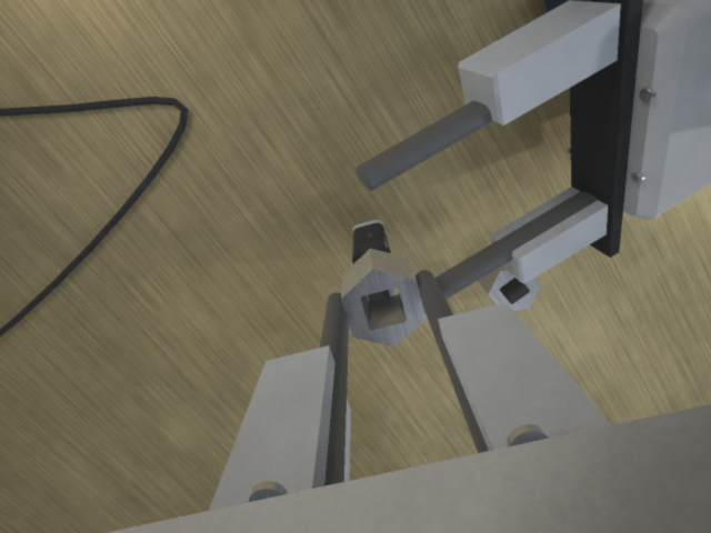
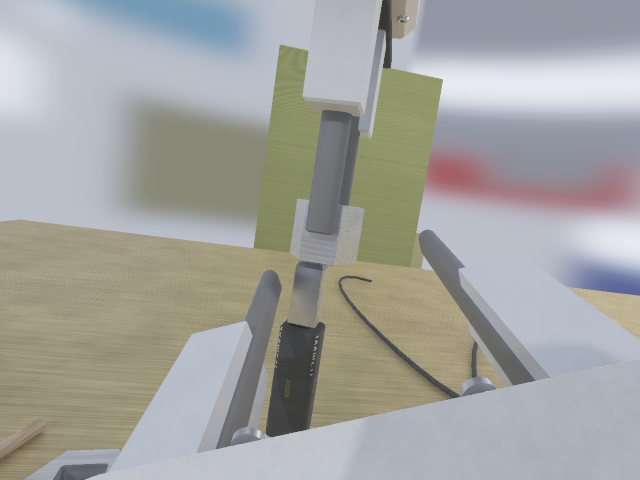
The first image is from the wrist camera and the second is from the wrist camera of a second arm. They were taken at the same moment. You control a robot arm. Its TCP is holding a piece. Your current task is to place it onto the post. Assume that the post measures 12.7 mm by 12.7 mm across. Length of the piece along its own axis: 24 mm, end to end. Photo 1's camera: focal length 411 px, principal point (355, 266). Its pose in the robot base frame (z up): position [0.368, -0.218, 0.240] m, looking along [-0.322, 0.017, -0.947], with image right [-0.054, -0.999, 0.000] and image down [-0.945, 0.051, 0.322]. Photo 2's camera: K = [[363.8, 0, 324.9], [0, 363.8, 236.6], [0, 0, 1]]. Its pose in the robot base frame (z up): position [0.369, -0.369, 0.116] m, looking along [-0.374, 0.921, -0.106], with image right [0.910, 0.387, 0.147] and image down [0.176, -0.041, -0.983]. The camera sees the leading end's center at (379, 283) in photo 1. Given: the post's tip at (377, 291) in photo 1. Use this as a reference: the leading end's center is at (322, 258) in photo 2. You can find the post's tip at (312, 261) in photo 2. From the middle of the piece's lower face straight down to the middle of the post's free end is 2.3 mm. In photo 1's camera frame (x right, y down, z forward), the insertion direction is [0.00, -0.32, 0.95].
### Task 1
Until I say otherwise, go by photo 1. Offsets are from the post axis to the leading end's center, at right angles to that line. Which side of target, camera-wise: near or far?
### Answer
Near.
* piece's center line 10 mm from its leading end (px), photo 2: (325, 236)
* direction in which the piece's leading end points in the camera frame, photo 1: [0.00, -0.32, 0.95]
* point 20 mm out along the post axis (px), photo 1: (380, 313)
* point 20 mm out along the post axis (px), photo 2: (319, 217)
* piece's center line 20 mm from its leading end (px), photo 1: (383, 304)
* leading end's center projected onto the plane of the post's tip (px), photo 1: (379, 281)
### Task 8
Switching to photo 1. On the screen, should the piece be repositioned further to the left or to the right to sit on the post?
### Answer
It should be repositioned further to the left.
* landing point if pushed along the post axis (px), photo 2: (321, 264)
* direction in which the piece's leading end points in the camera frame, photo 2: [-0.15, 0.98, 0.11]
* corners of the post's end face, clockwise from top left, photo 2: (298, 261), (304, 258), (326, 262), (322, 265)
